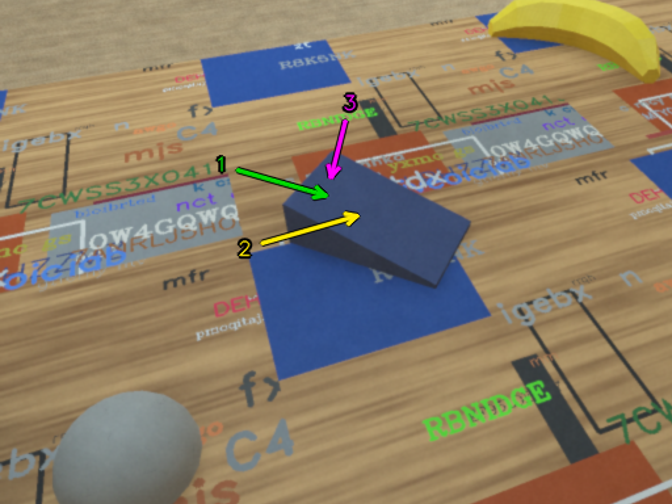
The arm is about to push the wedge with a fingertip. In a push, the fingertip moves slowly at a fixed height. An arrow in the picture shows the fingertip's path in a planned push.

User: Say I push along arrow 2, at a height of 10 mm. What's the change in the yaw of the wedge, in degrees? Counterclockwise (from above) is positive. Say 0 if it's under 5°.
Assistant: -11
